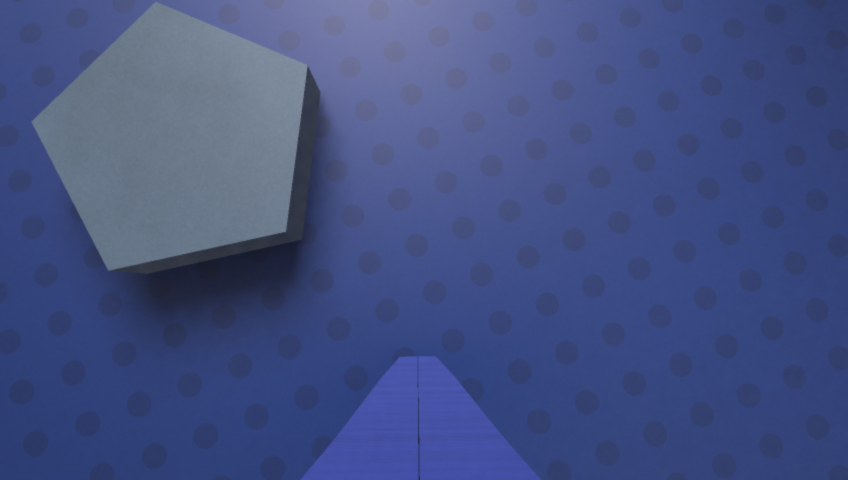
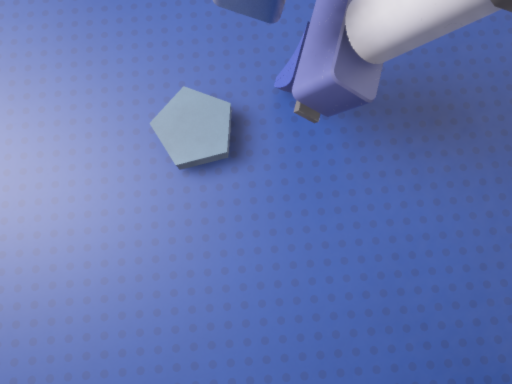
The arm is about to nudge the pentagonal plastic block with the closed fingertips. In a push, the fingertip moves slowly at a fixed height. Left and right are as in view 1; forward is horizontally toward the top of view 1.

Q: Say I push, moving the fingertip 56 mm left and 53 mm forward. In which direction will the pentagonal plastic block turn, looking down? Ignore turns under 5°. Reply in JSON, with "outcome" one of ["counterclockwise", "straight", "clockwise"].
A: {"outcome": "straight"}

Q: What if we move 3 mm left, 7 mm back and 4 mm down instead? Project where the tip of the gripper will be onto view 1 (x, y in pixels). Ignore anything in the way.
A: (404, 389)
